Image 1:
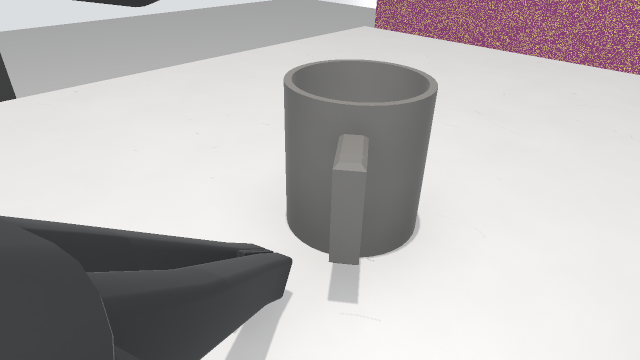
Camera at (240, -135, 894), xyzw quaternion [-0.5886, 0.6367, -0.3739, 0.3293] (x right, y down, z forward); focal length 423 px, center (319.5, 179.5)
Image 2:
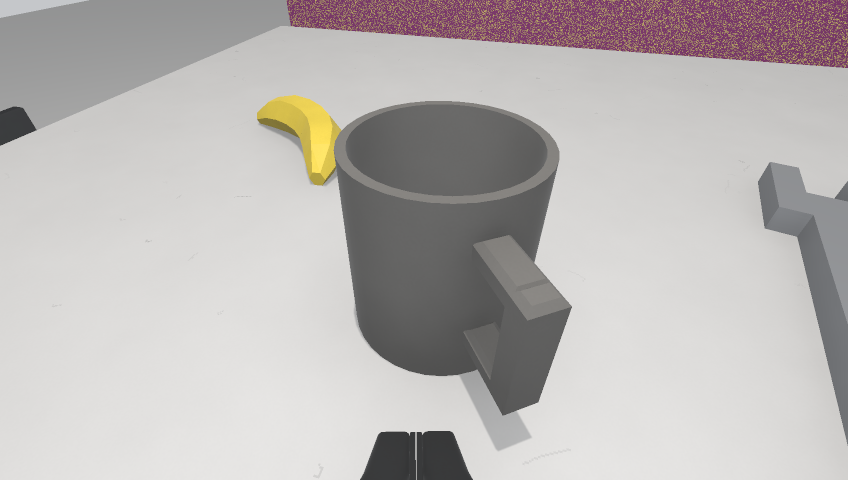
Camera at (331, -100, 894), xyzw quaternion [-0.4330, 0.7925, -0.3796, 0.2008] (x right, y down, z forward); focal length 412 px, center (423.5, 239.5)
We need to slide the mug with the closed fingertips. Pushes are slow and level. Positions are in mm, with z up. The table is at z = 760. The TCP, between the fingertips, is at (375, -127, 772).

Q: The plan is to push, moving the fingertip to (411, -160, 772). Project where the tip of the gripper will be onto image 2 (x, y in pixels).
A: (440, 326)

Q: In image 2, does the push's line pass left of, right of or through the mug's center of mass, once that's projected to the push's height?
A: Through it

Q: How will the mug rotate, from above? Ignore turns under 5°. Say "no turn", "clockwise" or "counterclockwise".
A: no turn
